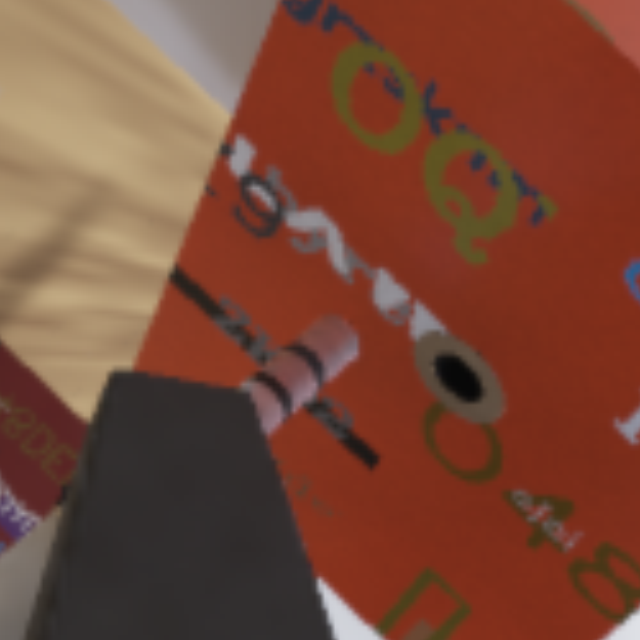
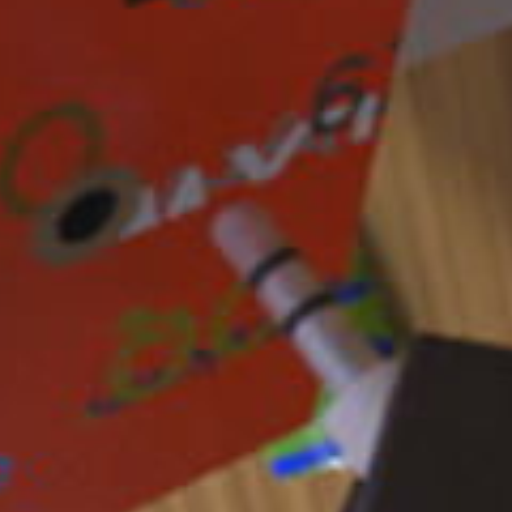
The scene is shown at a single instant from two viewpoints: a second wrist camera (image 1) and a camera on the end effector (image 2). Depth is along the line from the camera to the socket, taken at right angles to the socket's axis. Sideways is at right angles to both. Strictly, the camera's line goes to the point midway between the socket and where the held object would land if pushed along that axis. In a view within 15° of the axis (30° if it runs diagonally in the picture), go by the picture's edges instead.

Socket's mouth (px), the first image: (458, 377)
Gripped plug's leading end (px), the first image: (343, 332)
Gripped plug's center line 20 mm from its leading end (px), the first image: (147, 504)
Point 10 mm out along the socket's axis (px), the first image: (364, 470)
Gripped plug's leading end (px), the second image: (231, 213)
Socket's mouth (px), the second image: (87, 215)
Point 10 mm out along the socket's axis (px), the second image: (188, 333)
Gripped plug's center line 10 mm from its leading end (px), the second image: (329, 341)
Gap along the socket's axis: 3.6 mm
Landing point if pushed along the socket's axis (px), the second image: (195, 173)
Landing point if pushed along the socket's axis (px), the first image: (377, 300)
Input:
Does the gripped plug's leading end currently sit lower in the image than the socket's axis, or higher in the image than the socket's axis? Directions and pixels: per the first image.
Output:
Higher
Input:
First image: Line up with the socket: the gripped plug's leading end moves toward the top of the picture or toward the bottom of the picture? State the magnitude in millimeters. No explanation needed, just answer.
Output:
7.5 mm down
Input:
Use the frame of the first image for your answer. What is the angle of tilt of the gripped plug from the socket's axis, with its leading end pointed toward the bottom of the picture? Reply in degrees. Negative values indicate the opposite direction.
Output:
1
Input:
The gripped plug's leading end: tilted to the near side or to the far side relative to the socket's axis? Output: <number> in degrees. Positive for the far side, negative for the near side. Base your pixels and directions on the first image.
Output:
7
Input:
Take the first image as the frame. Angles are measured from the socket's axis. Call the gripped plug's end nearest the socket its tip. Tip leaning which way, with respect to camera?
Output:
Away from the camera.
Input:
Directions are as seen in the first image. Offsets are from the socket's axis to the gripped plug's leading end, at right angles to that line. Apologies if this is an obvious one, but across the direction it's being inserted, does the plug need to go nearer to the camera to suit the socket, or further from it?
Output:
nearer
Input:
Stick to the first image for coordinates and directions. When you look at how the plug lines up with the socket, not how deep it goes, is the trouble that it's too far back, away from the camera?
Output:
Yes
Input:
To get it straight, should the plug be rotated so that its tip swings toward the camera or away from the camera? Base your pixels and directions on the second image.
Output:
Away from the camera
